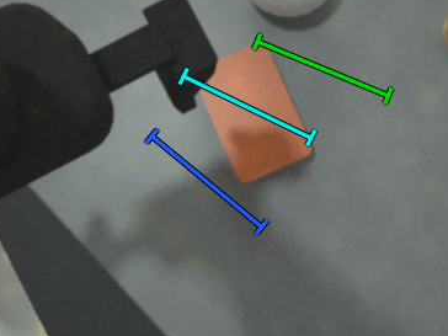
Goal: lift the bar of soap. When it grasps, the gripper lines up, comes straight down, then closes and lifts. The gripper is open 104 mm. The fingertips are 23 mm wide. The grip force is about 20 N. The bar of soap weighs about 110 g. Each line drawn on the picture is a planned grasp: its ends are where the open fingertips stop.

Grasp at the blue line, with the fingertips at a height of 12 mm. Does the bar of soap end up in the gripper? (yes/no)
no
